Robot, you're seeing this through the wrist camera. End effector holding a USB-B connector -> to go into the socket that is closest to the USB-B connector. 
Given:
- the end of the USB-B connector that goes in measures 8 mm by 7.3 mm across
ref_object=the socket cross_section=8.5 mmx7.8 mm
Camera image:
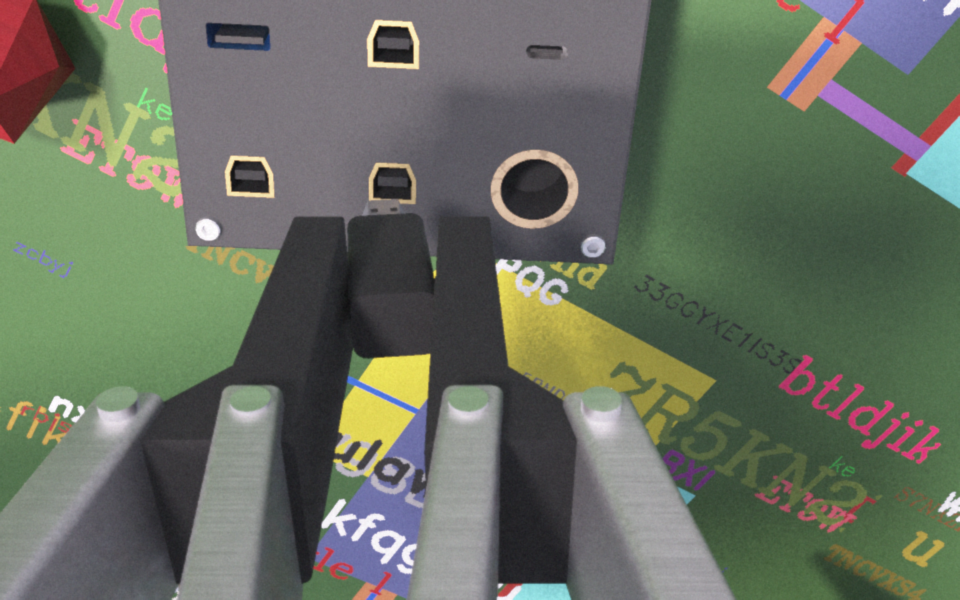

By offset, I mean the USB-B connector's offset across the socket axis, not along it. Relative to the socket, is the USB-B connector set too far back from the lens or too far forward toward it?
Too far forward toward the lens, 9 mm.
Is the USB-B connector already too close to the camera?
Yes
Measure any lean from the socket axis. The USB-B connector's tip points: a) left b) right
a
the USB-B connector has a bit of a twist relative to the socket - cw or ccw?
ccw
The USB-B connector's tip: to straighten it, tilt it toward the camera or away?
Toward, by 8.3°.
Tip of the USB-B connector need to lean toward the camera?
Yes
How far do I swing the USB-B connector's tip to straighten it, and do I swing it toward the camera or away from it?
8.3°, toward the camera
